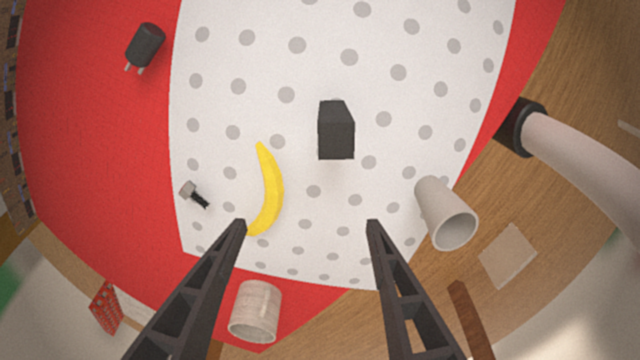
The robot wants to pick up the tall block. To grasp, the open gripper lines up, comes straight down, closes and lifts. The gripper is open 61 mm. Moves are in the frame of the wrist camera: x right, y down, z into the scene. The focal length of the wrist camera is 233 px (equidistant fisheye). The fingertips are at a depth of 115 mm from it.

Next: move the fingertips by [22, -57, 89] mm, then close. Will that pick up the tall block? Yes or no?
Yes
